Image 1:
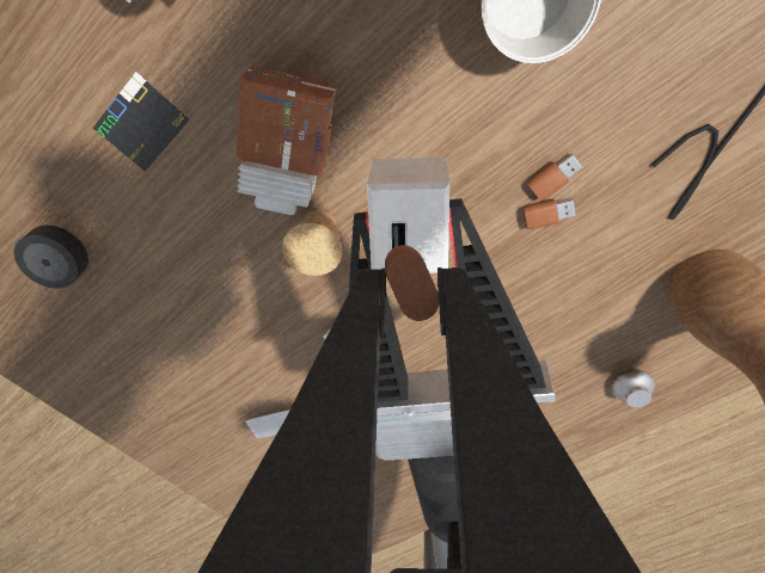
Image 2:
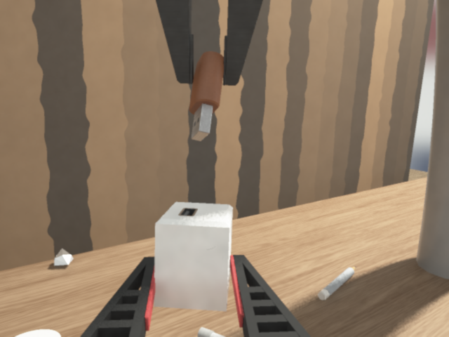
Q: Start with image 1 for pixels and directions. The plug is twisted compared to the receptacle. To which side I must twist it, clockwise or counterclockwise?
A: Clockwise
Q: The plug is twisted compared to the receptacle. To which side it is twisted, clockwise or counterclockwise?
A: Counterclockwise
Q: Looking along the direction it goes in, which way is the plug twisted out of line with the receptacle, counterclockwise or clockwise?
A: It's twisted 22° counterclockwise out of line.
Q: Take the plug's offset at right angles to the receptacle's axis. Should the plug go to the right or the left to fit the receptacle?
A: It should go to the left.
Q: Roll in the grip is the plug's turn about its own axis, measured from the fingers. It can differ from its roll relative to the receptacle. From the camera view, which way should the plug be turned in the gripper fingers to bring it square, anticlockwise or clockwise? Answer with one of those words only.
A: clockwise
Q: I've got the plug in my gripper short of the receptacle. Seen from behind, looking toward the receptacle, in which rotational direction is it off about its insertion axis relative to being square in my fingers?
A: Counter-clockwise
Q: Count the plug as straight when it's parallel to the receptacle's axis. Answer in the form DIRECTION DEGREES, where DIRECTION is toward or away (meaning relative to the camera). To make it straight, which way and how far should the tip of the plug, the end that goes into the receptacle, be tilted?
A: toward 21
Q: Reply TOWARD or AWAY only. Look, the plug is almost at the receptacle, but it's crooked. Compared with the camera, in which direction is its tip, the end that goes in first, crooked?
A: AWAY
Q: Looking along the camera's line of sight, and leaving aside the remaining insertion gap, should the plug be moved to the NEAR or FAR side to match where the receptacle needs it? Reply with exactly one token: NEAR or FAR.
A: FAR
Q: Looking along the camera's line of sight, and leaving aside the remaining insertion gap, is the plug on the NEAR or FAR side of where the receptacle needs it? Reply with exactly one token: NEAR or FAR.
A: NEAR
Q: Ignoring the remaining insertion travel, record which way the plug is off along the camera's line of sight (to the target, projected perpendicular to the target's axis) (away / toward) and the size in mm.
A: Toward, 2 mm
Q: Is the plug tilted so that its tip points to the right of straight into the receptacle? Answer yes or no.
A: no
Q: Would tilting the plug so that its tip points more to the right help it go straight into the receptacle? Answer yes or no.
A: yes
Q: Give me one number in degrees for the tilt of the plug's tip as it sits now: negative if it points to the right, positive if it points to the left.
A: +2°
